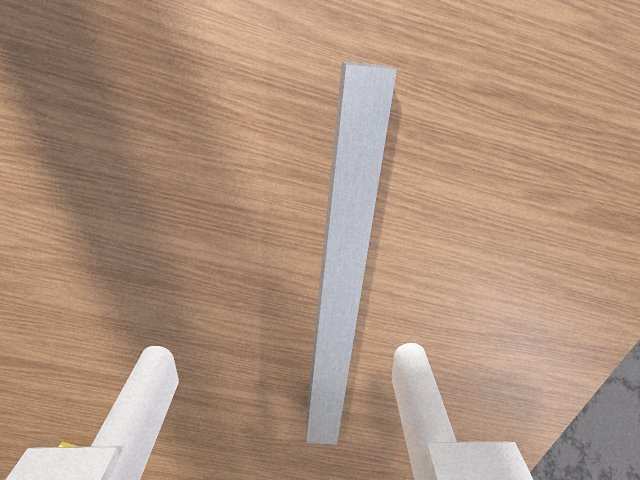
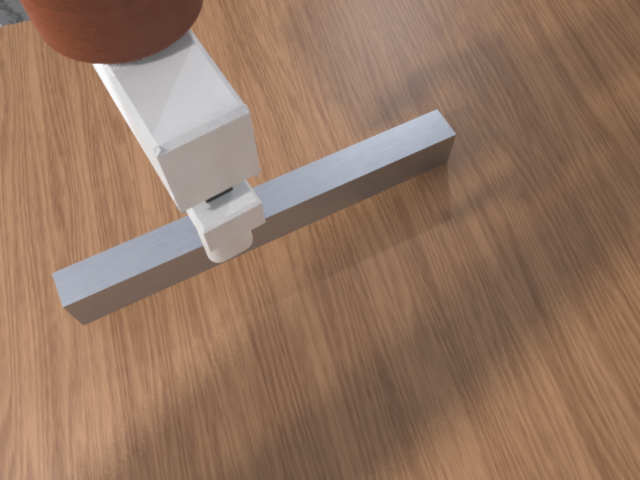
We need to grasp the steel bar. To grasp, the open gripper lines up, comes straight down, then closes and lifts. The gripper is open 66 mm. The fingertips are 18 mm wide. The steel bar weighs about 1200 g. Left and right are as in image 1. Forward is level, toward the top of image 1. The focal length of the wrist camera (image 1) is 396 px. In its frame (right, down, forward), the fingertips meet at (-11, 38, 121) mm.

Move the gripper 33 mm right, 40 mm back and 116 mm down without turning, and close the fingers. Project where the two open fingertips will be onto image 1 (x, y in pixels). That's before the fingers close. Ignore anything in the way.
(300, 275) and (407, 274)

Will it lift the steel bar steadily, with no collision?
Yes

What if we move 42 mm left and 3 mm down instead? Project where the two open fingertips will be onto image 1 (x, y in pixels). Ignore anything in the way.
(45, 360) and (256, 357)

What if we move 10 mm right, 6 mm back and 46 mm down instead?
(238, 296) and (396, 295)

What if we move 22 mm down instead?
(195, 320) and (380, 318)

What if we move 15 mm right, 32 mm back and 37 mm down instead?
(251, 359) and (406, 357)

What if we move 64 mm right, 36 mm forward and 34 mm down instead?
(376, 212) and (568, 211)

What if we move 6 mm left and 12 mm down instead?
(169, 340) and (367, 338)

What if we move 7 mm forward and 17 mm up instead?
(151, 394) and (406, 392)
